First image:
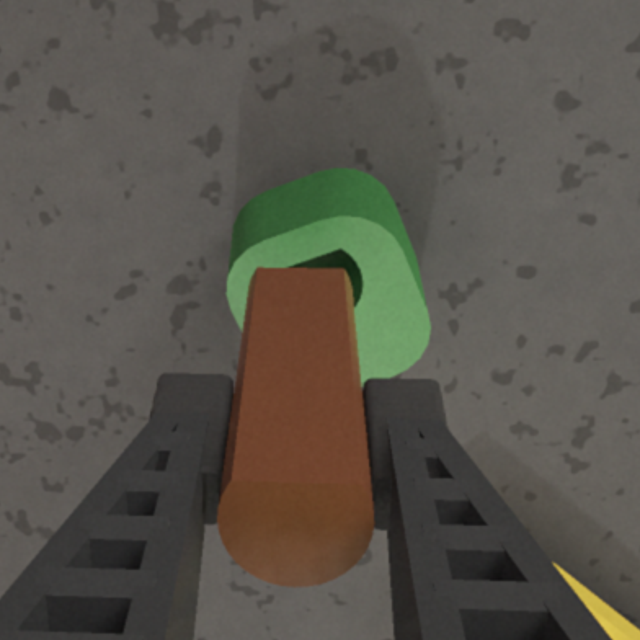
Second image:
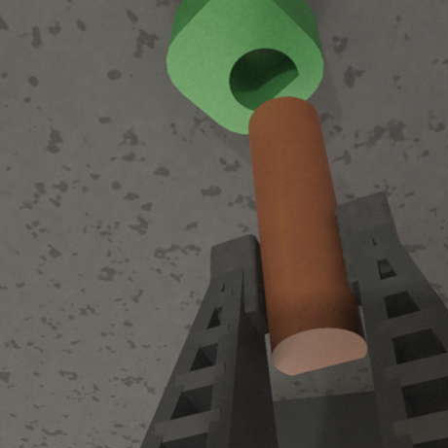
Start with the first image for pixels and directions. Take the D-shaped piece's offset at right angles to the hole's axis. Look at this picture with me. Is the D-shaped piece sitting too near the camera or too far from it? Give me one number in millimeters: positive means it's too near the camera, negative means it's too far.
+5.3 mm

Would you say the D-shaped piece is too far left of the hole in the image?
Yes

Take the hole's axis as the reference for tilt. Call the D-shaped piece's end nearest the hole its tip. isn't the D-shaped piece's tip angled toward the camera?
no

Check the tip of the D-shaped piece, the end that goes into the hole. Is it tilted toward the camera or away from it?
Away from it

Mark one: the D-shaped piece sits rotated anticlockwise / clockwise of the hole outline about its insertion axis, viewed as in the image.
clockwise

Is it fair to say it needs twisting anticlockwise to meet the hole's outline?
Yes

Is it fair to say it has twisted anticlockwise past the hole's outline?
No
